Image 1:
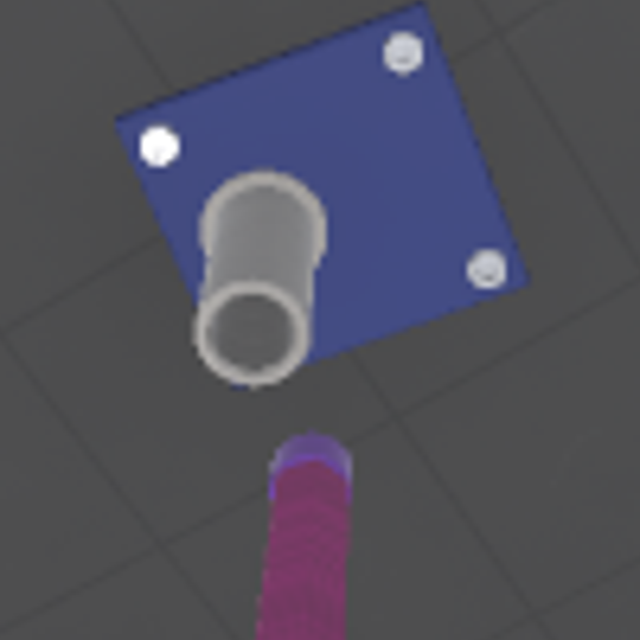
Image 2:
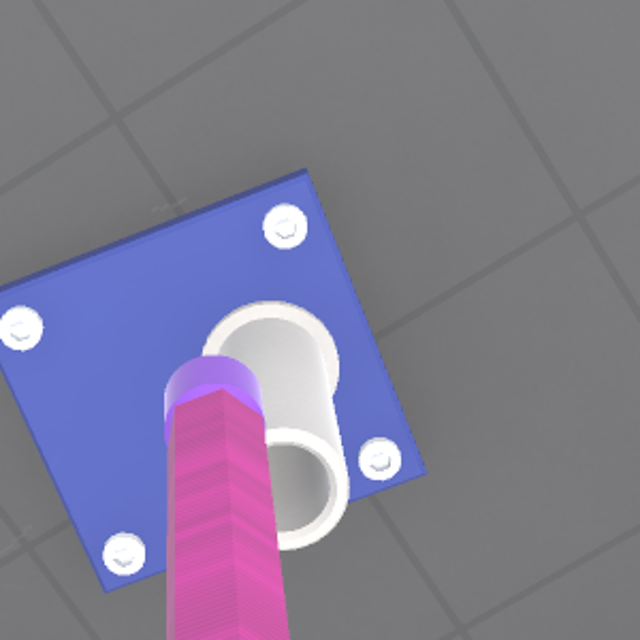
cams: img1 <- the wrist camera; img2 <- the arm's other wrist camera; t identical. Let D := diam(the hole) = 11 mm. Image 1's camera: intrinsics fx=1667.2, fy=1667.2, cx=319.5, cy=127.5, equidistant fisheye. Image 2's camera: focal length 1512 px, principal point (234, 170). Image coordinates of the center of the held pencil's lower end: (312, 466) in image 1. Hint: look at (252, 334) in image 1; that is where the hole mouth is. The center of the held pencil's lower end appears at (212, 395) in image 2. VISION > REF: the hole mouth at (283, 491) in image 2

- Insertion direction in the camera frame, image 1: [0.01, -0.29, 0.96]
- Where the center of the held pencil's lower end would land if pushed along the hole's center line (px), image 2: (212, 367)
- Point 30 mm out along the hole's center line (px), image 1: (241, 440)
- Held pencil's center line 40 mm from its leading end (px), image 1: (300, 616)
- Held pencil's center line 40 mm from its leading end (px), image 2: (225, 616)
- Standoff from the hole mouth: 8.2 mm
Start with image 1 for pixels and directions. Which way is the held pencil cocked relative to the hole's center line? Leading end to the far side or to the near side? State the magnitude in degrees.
Far side, 4°
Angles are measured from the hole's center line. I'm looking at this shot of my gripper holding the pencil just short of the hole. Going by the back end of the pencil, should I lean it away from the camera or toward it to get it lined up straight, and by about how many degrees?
Away from the camera, 4°
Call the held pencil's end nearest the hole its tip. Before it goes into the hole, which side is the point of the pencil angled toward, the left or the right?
It's angled toward the right.
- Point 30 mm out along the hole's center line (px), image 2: (298, 630)
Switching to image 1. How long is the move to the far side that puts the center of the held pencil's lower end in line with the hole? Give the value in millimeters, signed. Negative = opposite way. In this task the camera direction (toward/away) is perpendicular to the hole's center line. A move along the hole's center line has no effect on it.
-14.7
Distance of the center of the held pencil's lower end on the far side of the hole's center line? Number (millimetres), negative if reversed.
14.7
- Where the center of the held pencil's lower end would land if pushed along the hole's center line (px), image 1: (313, 437)
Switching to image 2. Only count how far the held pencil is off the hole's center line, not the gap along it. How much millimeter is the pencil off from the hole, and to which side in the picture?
7.1 mm to the left
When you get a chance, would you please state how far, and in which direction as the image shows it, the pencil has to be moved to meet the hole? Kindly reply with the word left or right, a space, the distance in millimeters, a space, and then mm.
right 7.1 mm
